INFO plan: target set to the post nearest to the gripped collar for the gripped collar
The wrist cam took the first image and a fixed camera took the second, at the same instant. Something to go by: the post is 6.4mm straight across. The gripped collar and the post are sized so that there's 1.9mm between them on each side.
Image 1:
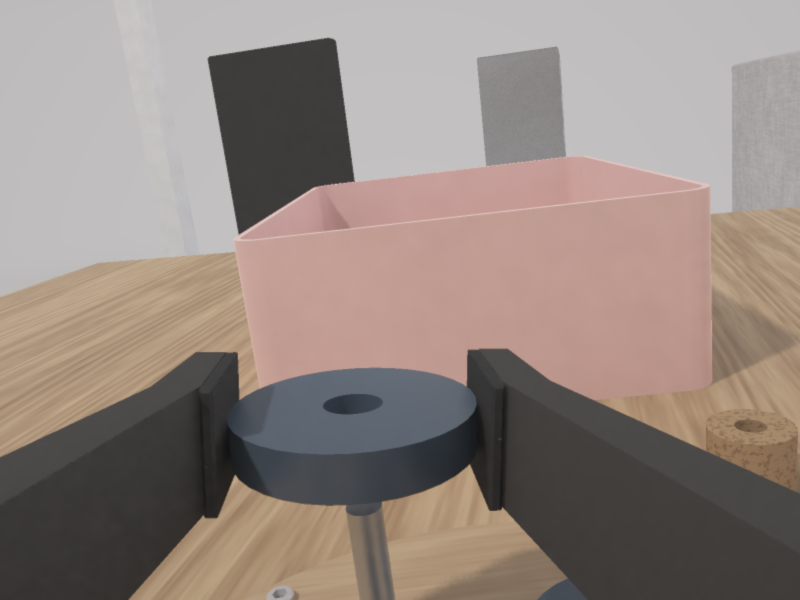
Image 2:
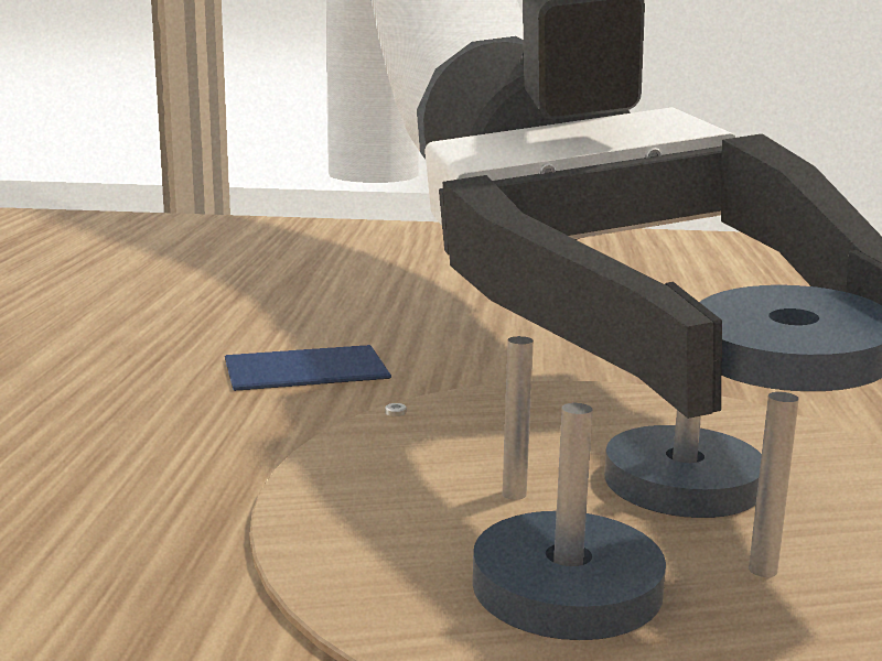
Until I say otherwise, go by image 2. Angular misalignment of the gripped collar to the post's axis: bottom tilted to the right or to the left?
right
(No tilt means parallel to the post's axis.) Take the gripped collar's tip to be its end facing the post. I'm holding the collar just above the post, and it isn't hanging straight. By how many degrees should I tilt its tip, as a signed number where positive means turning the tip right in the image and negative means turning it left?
-2°
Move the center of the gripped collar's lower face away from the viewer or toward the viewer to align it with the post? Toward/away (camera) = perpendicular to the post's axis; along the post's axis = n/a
away
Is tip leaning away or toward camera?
away
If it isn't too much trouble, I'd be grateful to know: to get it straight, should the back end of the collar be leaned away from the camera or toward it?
Away
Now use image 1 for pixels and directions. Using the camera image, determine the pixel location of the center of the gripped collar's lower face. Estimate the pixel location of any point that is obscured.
(355, 447)
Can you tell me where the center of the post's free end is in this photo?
(363, 506)
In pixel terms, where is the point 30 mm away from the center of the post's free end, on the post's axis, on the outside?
(339, 343)
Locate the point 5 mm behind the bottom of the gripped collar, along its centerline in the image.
(354, 420)
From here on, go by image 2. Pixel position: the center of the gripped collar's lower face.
(791, 351)
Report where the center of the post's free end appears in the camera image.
(783, 396)
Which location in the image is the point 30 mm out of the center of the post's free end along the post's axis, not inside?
(799, 262)
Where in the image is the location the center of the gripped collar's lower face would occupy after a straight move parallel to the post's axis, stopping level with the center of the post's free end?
(785, 398)
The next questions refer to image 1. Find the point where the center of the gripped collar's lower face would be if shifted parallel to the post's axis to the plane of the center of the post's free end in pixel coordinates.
(363, 503)
